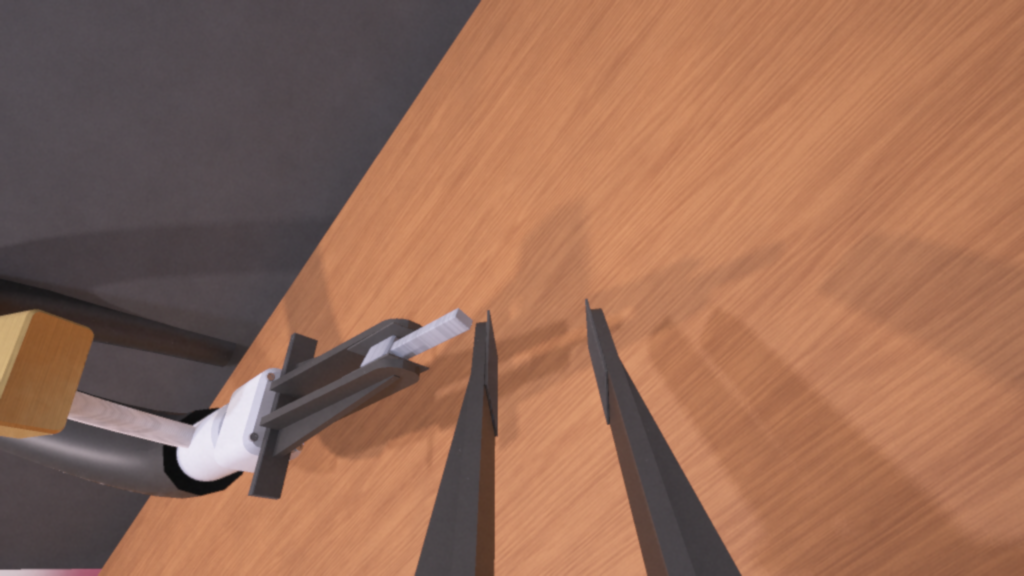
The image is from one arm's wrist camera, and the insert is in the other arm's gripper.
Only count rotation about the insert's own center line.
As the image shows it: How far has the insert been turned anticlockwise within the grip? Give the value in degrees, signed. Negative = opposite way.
-18
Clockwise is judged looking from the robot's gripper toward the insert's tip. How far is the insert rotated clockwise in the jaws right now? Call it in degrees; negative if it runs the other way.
-18
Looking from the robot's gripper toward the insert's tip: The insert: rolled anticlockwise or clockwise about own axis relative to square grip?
Anticlockwise
